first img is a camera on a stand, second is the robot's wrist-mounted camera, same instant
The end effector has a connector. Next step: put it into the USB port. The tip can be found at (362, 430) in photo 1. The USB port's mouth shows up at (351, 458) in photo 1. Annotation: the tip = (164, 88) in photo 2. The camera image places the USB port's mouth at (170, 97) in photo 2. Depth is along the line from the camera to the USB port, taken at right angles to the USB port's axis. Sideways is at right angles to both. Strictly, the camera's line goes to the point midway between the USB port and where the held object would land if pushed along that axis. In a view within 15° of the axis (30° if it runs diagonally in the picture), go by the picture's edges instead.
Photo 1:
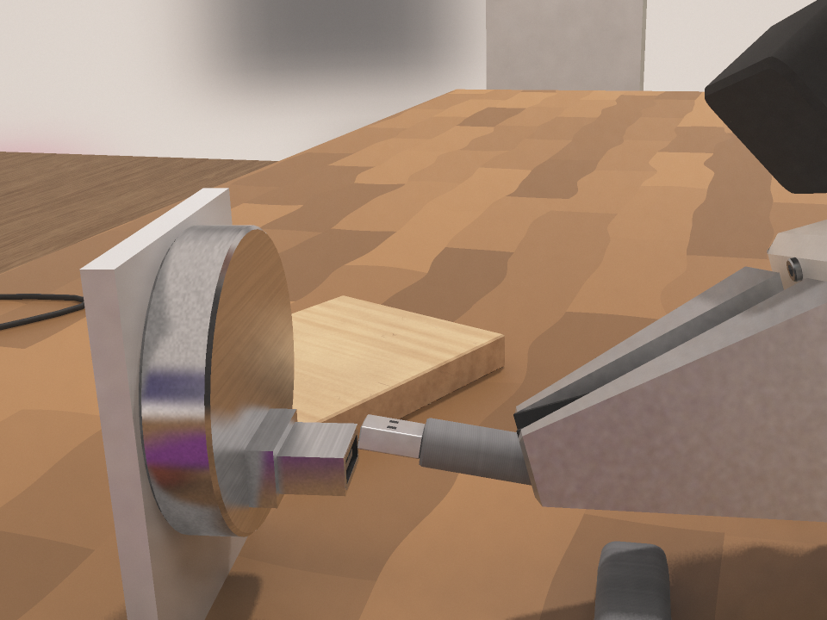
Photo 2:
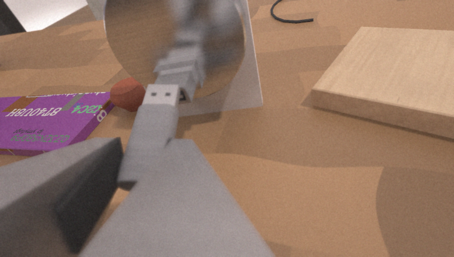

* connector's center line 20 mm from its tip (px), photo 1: (463, 448)
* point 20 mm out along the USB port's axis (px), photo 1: (452, 461)
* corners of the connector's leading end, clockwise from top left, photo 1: (367, 413), (364, 435), (357, 449), (360, 426)
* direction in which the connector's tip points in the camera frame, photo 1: [-0.99, -0.16, 0.04]
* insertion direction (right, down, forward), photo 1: [-0.99, -0.01, 0.12]
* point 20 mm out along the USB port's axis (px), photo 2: (157, 129)
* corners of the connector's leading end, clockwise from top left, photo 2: (148, 83), (178, 84), (180, 92), (150, 92)
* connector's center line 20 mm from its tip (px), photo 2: (154, 128)
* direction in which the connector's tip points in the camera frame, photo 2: [0.02, -0.79, 0.61]
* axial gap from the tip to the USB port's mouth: 2.4 mm
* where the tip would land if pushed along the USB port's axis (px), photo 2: (166, 85)
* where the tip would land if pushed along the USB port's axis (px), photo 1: (350, 430)
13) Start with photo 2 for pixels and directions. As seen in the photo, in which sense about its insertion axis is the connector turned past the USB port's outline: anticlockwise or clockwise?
clockwise
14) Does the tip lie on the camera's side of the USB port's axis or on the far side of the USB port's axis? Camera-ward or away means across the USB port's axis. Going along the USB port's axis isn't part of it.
camera's side
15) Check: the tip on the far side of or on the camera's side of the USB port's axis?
camera's side
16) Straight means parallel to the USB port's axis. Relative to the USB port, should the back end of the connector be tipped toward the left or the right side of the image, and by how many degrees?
Toward the left side, 7 degrees
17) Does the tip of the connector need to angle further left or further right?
Further right
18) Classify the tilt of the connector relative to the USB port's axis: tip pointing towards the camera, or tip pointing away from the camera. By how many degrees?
6° towards
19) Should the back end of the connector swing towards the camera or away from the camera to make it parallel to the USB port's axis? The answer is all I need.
towards
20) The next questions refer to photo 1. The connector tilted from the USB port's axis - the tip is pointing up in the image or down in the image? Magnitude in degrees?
8° up
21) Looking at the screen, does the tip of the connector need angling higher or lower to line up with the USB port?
Lower
